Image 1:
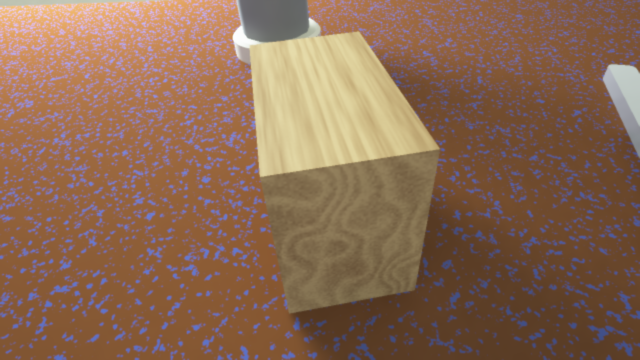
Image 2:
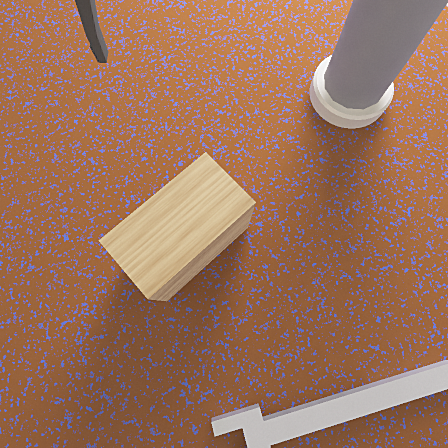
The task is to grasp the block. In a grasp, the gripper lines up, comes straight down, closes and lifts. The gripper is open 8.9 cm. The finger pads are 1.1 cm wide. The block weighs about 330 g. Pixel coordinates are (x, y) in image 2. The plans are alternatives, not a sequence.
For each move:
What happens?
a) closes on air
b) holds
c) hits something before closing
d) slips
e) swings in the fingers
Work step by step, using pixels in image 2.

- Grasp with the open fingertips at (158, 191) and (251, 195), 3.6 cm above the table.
Way in: clear.
The fingers overlap it by 4.7 cm from their tips.
They meet a corner or a slope.
That's too steep for friction to hold.
Answer: d

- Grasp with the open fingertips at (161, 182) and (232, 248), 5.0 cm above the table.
Way in: clear.
The fingers overlap it by 3.2 cm from their tips.
Width at the pads: 5.9 cm
Once gripped, the pads press on it head-on.
Weight: about 330 g
Center of mass: (184, 233), 1.8 cm horizontally from the middle of where it's gripped
The pads can hold that.
Answer: b

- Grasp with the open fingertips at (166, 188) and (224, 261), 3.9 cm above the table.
Way in: clear.
The fingers overlap it by 4.4 cm from their tips.
Width at the pads: 6.0 cm
Once gripped, the pads press on it about 5° from head-on.
Weight: about 330 g
Center of mass: (184, 233), 1.3 cm horizontally from the middle of where it's gripped
The pads can hold that.
Answer: b
